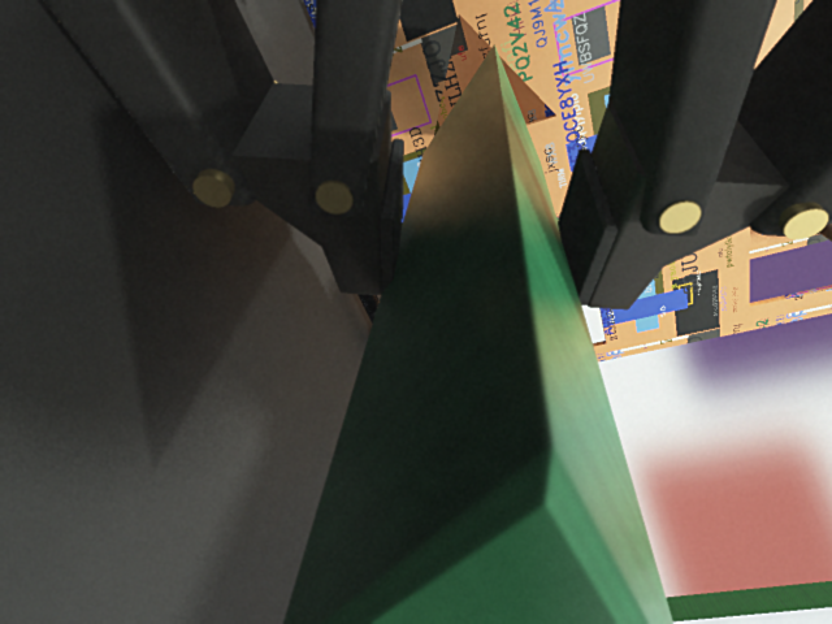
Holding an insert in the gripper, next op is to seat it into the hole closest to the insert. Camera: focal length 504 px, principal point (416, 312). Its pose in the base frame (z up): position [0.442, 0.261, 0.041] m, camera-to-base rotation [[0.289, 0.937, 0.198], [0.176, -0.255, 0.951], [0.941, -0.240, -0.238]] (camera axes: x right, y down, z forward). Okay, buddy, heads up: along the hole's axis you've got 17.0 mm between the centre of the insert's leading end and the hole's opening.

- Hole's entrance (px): (481, 99)
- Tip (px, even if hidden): (485, 121)
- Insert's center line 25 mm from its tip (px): (486, 152)
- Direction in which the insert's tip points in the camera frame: [0.11, -0.57, 0.81]
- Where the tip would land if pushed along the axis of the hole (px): (482, 106)
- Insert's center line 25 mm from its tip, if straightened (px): (491, 150)
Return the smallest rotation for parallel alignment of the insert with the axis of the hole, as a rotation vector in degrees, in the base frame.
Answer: [-2, -1, 0]
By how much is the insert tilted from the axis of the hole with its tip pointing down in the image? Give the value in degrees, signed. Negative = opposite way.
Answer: -1
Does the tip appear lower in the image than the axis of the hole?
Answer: Yes
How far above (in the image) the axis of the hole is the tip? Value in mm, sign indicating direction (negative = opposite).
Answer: -1.9
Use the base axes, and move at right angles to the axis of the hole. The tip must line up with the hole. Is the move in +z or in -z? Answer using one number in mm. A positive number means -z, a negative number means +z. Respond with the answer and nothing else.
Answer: -0.2
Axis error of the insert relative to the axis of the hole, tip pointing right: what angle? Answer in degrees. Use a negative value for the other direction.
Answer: 2
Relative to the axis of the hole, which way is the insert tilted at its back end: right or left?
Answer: Left
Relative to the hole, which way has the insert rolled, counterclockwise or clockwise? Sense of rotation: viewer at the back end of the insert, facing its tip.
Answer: Clockwise
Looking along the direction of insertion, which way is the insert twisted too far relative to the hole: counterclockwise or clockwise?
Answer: clockwise
